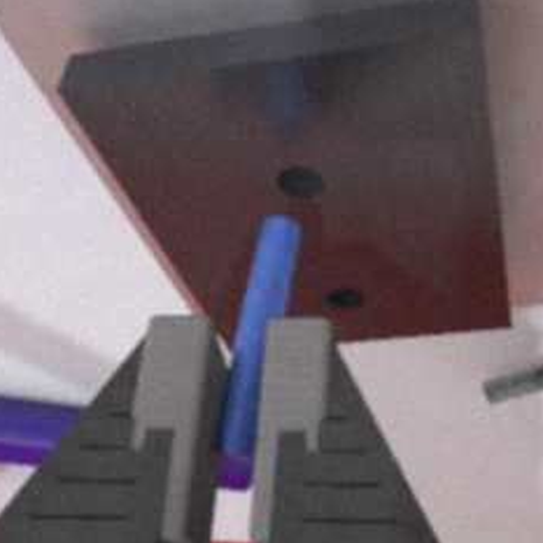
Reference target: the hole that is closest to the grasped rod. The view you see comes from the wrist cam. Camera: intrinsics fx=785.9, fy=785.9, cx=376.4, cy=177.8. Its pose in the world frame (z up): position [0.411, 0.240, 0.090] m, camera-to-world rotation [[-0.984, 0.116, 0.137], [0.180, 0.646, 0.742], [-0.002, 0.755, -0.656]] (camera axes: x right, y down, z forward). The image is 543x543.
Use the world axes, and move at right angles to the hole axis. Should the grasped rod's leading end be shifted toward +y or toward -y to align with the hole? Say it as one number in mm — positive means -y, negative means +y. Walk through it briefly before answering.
Move to the right ≈ 1.9 mm, along [-0.95, 0.32, 0.00]
Move further from the camera ≈ 1.6 mm, along [0.32, 0.95, 0.00]
y: 1.9 × 0.32 + 1.6 × 0.95 = 2.1 mm
Answer: -2.1
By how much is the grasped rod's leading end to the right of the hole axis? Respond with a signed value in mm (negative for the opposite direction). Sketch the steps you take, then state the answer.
Tip at (282, 226), hole at (300, 182)
Gap along the axis ≈ 9.1 mm
Pushed straight in, it lands at (287, 174)
Its miss has a component of 13.4 px to the left
Scale that way ≈ 7.17 px/mm
Offset = 13.4 / 7.17 = 1.9 mm
Answer: -1.9
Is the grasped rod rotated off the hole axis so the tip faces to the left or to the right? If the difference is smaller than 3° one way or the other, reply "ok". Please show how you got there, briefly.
Tip at (282, 226)
20 mm back along its center line: (249, 375)
If it were straight, that would be at (268, 364)
The difference has a component of 18.3 px to the left
At about 8.6 px/mm, that's 18.3 / 8.6 = 2.1 mm
Its tail end leans asin(2.1 / 20) = 6° that way, so its tip points to the right
Answer: Right
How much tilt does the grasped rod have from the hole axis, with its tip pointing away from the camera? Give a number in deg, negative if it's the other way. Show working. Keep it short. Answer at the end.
If it were straight, the grasped rod would be seen about 53° from end-on
It's seen about 65° from end-on
Its tail end leans 65 - 53 = 12° further from the camera, so its tip points nearer to the camera
Answer: -12
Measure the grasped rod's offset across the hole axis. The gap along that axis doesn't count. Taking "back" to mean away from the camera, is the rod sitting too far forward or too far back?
too far forward
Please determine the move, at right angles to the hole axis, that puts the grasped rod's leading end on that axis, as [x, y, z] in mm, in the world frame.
[-1.3, 2.1, 0.0]
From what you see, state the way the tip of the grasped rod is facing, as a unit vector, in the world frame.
[-0.17, -0.16, -0.97]
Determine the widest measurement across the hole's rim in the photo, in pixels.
49 px
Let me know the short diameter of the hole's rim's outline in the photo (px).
31 px
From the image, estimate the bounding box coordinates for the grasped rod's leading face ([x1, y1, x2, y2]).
[263, 217, 301, 235]
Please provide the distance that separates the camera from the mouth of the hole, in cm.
11.1 cm
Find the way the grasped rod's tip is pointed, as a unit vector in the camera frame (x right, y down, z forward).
[0.14, -0.86, 0.50]
